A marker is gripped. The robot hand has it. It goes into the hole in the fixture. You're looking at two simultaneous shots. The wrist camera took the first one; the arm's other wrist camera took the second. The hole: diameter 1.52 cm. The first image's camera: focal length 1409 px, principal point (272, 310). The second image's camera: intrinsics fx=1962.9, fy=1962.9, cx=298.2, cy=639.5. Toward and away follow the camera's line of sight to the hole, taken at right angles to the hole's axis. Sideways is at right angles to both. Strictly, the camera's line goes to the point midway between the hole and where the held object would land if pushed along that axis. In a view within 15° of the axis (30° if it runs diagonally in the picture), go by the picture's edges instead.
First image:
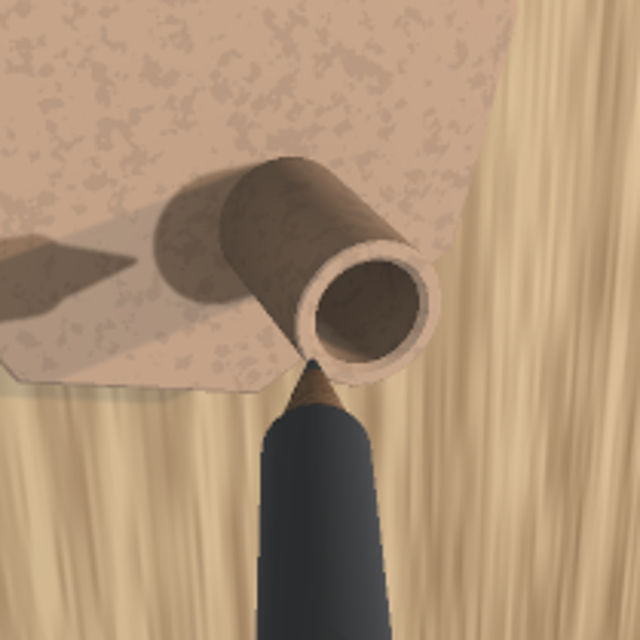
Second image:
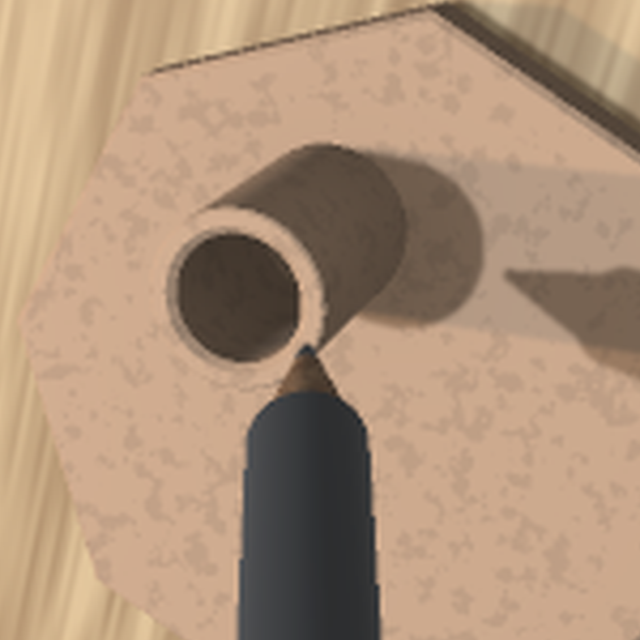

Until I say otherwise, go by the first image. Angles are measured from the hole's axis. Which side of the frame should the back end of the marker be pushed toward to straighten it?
Right
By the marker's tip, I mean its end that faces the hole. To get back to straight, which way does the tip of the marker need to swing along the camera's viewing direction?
Toward the camera
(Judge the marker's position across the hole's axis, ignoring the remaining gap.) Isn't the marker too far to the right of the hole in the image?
No
